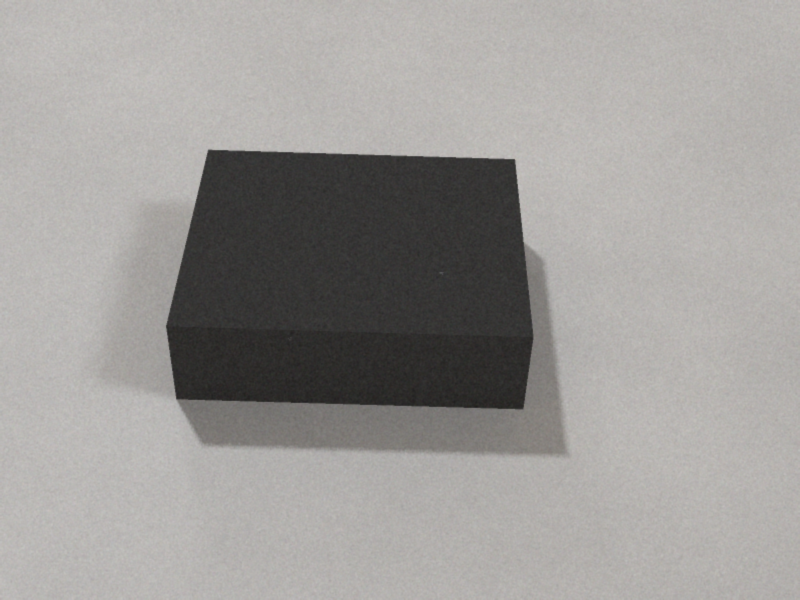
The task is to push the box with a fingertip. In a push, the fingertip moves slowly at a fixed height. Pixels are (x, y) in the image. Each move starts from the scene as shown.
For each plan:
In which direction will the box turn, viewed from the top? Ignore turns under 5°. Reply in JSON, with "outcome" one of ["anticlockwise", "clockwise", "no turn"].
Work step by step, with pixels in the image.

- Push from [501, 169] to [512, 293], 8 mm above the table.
Center of mass: [356, 271]
Looking along the push, its line passes 39 mm left of the center of mass.
Pushing on the left turns it clockwise.
Answer: {"outcome": "clockwise"}

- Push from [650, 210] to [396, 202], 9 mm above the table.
Center of mass: [356, 271]
Looking along the push, its line passes 33 mm right of the center of mass.
Pushing on the right turns it counterclockwise.
Answer: {"outcome": "anticlockwise"}
